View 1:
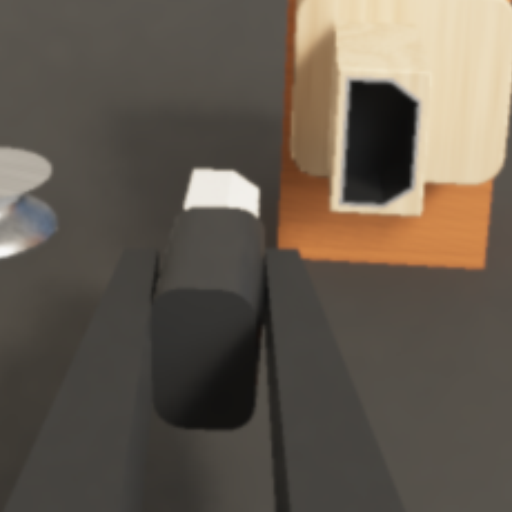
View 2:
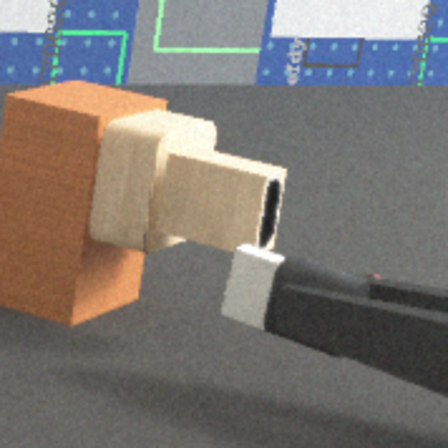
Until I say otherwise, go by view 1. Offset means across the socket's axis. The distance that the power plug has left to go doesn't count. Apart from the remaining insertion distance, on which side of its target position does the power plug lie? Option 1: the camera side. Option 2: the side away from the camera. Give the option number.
2
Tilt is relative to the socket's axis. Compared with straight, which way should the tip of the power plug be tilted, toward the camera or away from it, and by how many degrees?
Away from the camera, 4°
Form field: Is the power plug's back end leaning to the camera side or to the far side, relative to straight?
The back end leans 4° to the far side.
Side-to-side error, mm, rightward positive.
-27.9 mm
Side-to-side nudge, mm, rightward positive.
27.9 mm
